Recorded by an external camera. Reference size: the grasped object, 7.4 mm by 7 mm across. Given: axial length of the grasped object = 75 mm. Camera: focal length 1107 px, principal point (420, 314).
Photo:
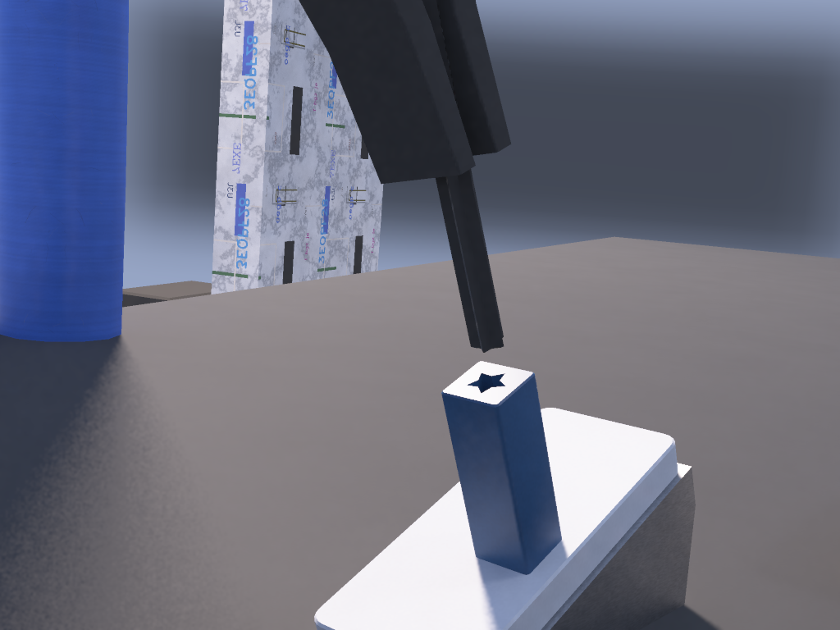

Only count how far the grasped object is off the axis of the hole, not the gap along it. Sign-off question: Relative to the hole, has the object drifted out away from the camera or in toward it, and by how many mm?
In toward the camera, 2 mm
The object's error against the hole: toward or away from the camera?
Toward
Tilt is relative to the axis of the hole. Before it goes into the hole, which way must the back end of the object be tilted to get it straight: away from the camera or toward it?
The back end must be tilted 2° toward the camera.
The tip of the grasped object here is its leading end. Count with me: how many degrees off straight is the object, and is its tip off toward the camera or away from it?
2 degrees, toward the camera.
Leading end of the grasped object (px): (489, 345)
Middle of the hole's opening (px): (487, 382)
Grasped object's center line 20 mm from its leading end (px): (471, 257)
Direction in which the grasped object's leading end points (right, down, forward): [0.20, 0.89, 0.40]
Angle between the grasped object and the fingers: 8 degrees
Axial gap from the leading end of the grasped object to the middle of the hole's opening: 9 mm
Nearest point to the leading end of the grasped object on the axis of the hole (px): (480, 343)
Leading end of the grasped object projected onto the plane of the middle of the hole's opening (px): (496, 384)
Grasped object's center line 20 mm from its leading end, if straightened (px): (473, 258)
